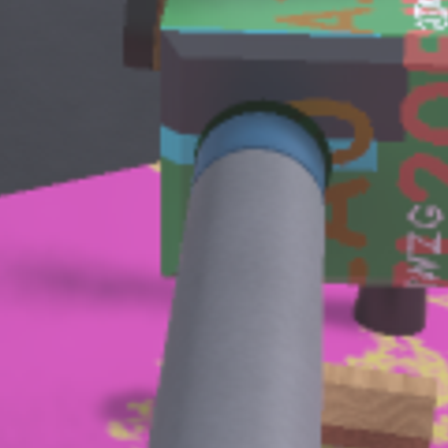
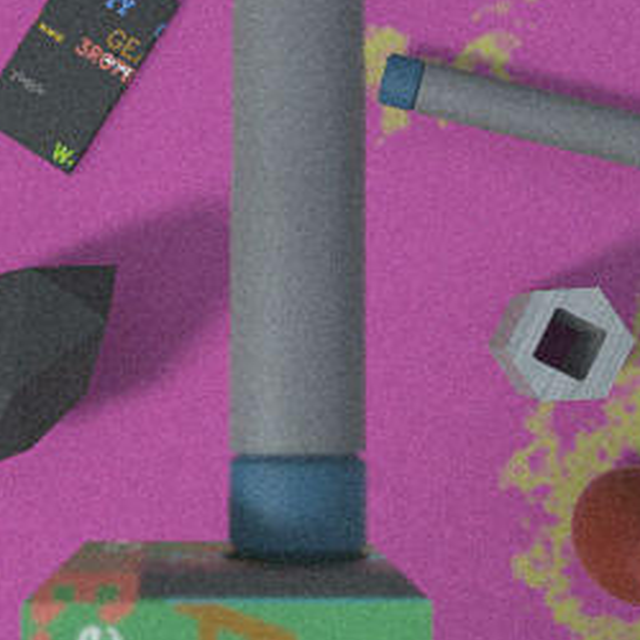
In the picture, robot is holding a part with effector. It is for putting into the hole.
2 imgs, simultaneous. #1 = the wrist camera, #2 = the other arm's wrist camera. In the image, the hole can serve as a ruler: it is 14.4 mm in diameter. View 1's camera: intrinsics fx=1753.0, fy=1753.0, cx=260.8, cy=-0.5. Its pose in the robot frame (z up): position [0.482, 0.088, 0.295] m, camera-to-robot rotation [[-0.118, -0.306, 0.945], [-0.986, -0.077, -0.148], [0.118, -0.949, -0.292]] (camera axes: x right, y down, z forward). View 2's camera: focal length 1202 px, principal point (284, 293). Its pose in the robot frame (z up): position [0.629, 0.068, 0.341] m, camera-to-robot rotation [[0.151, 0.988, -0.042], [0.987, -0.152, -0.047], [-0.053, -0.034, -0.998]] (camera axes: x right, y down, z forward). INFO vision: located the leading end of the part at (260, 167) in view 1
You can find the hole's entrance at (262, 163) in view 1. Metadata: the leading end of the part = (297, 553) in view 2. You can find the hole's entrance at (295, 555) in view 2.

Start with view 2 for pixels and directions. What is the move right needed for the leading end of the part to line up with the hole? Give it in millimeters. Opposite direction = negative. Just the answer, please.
-0.2
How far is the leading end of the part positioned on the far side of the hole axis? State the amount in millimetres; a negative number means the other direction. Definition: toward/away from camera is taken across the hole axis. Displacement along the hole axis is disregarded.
0.4
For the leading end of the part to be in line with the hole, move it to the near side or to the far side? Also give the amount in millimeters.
near side, 0.4 mm
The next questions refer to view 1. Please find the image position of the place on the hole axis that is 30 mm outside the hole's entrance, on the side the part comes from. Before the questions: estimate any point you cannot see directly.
(249, 313)
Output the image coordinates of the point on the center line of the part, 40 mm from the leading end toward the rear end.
(240, 381)
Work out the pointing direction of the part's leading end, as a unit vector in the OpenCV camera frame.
[0.04, -0.35, 0.94]
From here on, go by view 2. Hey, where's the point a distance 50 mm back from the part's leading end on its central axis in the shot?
(298, 49)
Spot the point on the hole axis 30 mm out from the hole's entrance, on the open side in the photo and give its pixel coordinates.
(296, 246)
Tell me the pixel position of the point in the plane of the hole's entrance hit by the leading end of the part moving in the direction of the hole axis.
(297, 554)
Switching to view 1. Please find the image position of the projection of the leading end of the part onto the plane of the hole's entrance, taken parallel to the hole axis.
(260, 167)
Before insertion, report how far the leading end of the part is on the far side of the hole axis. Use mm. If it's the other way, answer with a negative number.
0.4
